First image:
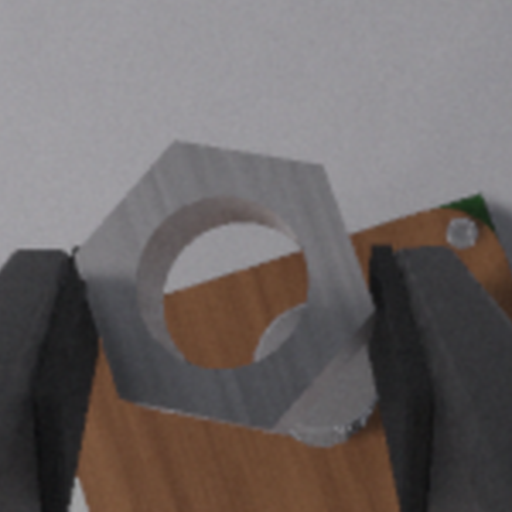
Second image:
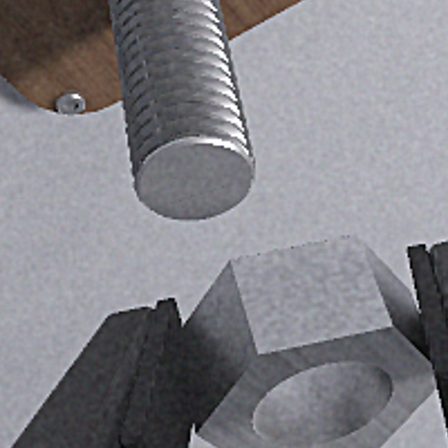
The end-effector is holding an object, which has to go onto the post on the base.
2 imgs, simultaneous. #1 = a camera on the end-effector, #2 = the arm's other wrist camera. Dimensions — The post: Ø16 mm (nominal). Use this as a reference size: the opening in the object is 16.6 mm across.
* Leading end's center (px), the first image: (241, 301)
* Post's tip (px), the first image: (319, 366)
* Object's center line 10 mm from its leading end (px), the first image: (227, 287)
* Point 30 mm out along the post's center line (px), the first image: (317, 337)
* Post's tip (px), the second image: (196, 183)
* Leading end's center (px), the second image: (293, 313)
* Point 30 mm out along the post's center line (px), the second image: (232, 379)
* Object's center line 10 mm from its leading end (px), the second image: (315, 380)
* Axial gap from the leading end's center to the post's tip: 19.8 mm
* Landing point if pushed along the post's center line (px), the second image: (265, 191)
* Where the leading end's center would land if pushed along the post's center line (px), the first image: (251, 324)

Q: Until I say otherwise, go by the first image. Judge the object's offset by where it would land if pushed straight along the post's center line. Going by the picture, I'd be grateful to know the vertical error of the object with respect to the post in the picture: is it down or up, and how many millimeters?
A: Up, 5.0 mm

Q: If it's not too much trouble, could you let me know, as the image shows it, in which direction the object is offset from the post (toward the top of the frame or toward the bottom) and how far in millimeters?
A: Toward the top of the frame, 5.0 mm

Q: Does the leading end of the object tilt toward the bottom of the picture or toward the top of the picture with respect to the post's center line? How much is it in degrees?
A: 0 degrees

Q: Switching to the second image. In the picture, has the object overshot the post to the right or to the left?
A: It has overshot to the right.

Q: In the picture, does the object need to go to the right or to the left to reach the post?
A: It needs to go to the left.

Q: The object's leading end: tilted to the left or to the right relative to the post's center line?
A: Left

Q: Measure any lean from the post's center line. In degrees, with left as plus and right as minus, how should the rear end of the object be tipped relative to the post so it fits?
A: +4°
